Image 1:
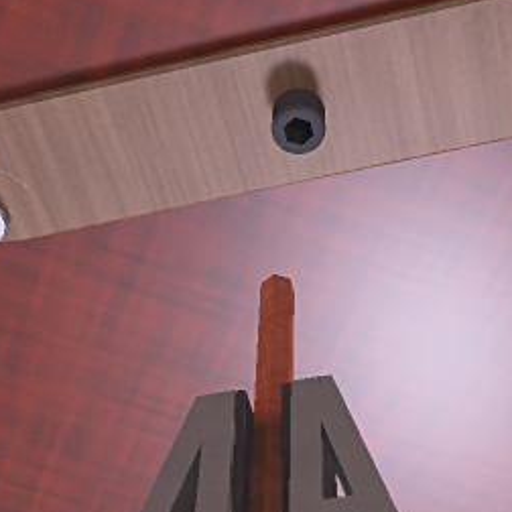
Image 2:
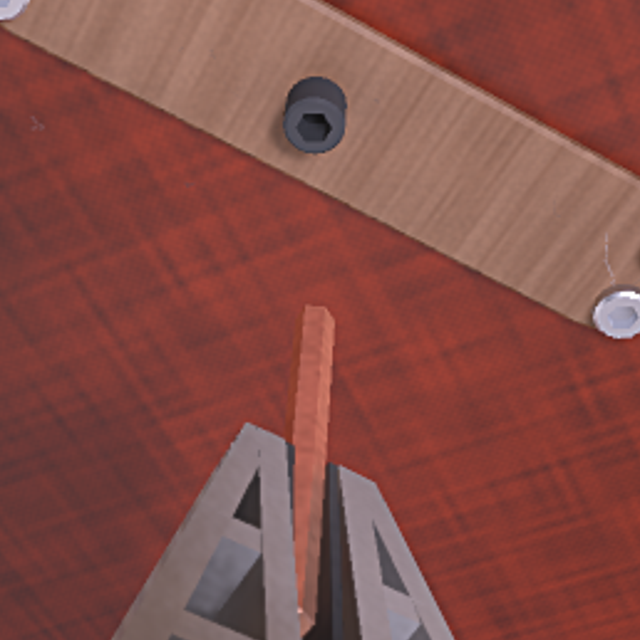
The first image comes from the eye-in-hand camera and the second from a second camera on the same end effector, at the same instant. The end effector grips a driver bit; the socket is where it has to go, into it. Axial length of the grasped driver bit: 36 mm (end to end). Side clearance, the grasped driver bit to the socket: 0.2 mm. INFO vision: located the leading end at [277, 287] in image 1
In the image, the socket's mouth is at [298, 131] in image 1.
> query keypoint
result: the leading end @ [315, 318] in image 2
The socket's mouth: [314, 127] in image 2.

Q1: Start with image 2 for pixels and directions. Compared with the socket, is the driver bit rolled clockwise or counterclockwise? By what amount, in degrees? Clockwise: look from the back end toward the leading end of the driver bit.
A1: clockwise, 1 deg
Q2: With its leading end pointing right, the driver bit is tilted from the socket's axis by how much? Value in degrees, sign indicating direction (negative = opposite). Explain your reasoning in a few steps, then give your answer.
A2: Leading end at [315, 318]
20 mm back along its center line: [302, 468]
If it were straight, that would be at [302, 468]
The difference has a component of 0.0 px right
At about 13.03 px/mm, that's 0.0 / 13.03 = 0.0 mm
Its back end leans asin(0.0 / 20) = 0° that way
=> 0
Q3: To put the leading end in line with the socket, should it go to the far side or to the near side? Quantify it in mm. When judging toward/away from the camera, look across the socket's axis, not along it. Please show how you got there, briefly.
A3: Image 2: leading end at [315, 318], socket at [314, 127]
Image 1: leading end at [277, 287], socket at [298, 131]
Let g be the gap along the axis, d the offset away from image 2's camera, and s the offset to the right in image 2
s ≈ 1.7 mm
In image 2 it looks 16.1 mm out along the axis: 0.47 g + 0.88 d - 0.01 s = 16.1
In image 1 it looks 14.9 mm out along the axis: 0.44 g - 0.7 d + 0.55 s = 14.9
Solving: g = 32.9 mm, d = 0.7 mm
=> near side, 0.7 mm
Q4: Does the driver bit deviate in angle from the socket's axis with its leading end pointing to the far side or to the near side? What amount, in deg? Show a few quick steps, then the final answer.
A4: If it were straight, the driver bit would be seen about 35° from end-on
It's seen about 35° from end-on
Its back end leans 35 - 35 = 0°
=> 0 deg
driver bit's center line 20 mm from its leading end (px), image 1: [273, 419]
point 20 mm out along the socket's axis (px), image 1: [297, 217]
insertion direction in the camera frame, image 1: [0.02, -0.59, 0.80]
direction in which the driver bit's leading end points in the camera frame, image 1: [0.02, -0.59, 0.80]
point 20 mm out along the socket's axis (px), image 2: [303, 231]
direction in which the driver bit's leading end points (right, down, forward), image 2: [0.04, -0.66, 0.75]
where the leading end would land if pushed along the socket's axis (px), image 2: [330, 136]
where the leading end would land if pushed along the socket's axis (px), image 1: [282, 134]
